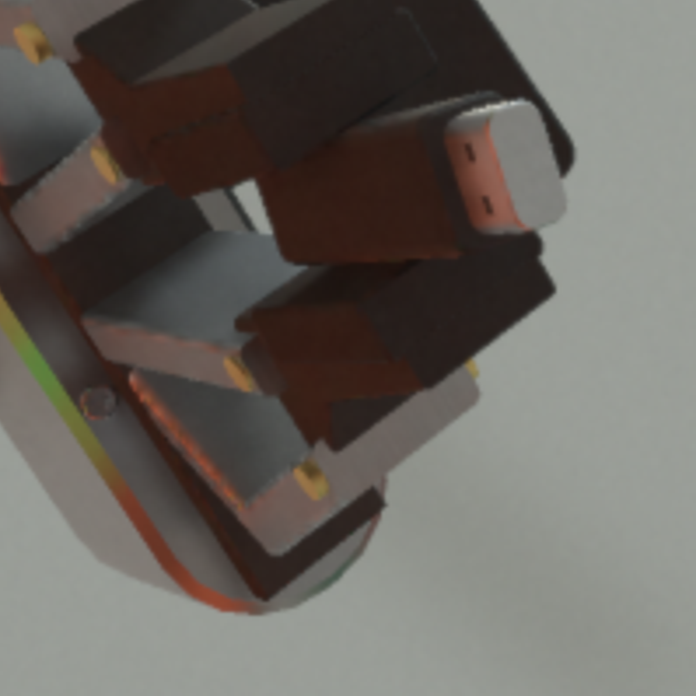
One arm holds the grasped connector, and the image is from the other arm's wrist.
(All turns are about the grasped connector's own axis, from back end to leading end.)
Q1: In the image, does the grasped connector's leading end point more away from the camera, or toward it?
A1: Toward
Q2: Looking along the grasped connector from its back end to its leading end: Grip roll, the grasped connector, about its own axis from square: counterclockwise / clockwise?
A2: Counterclockwise
